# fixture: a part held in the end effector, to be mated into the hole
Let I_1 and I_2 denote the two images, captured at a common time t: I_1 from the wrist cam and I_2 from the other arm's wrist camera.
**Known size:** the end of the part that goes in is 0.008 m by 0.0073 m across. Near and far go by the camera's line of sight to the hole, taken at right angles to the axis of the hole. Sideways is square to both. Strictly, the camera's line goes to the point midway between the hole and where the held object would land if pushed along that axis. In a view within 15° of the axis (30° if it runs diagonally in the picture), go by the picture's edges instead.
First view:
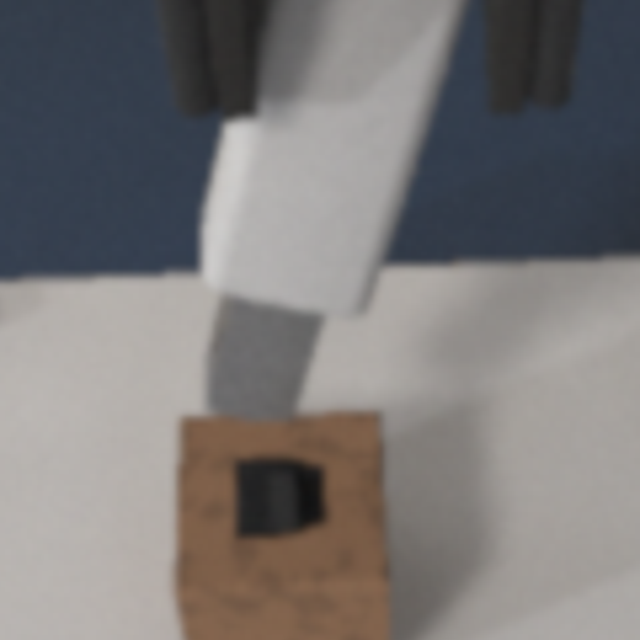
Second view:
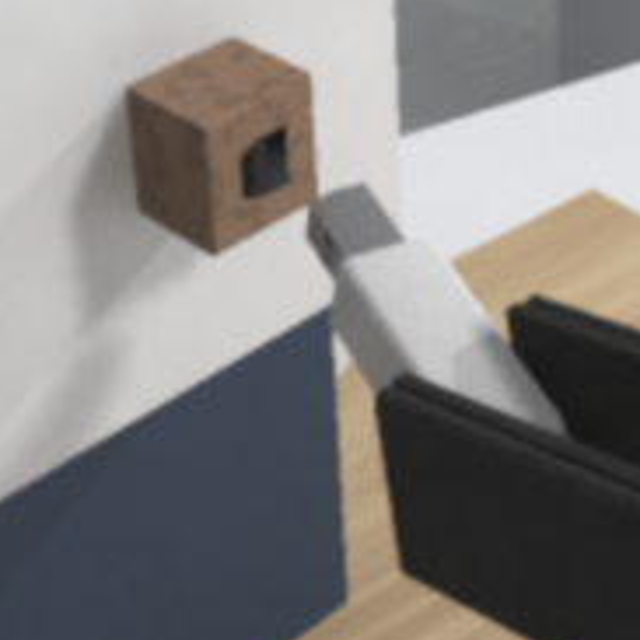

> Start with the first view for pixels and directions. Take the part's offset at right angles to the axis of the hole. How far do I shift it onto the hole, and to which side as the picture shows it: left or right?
2 mm to the right
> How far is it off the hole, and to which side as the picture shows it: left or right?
2 mm to the left
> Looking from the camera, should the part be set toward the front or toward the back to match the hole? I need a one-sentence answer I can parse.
It should be set toward the front.
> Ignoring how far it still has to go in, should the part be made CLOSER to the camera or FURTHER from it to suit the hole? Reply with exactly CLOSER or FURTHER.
CLOSER
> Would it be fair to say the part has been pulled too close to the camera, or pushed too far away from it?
pushed
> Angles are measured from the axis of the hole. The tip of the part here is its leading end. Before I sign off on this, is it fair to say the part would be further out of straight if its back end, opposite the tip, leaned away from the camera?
Yes
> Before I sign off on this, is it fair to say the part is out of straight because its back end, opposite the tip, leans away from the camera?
Yes
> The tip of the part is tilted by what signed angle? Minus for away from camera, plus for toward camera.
+12°
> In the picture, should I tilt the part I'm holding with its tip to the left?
No
